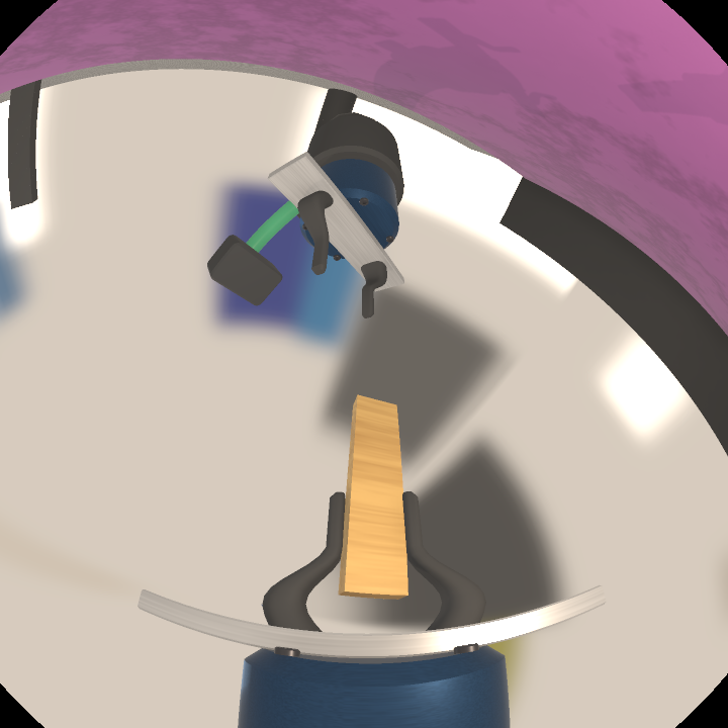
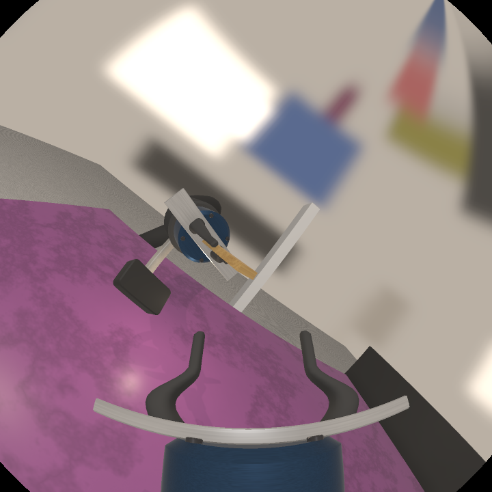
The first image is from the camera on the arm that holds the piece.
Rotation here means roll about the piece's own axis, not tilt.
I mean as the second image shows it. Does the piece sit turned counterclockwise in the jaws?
yes
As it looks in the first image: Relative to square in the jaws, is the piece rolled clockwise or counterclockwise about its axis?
clockwise
